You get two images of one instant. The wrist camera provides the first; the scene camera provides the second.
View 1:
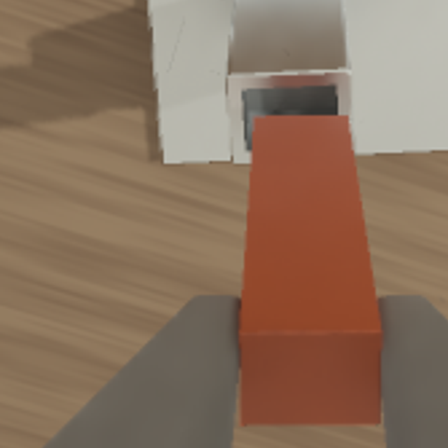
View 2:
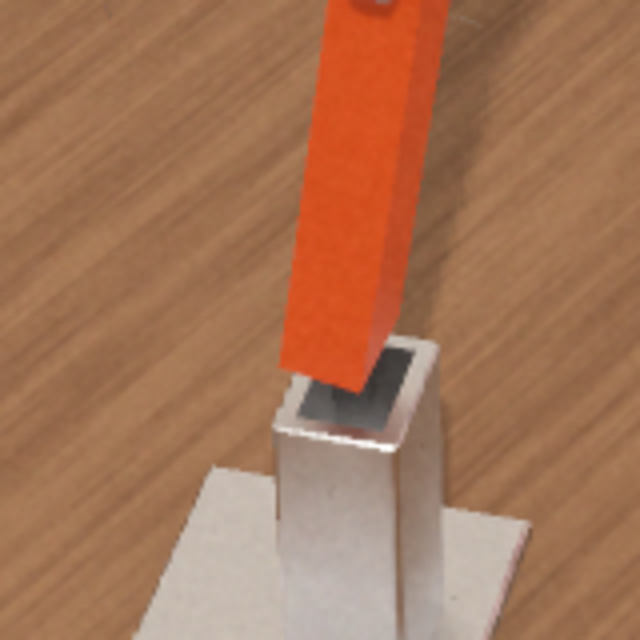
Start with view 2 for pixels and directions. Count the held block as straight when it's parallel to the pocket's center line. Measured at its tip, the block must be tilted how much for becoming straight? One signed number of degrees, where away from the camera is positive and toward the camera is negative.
-3°

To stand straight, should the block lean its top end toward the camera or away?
away

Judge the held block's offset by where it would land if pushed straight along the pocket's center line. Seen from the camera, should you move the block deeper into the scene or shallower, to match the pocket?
Deeper

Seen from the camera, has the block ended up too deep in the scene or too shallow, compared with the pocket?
Too shallow

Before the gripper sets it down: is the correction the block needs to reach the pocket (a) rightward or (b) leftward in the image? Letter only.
a

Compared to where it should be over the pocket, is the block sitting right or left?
left

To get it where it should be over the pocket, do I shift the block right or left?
right

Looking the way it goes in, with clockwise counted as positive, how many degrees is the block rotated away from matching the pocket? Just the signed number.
+3

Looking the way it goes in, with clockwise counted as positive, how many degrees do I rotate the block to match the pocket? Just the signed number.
-3

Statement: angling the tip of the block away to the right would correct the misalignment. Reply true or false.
true

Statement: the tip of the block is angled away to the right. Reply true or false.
false
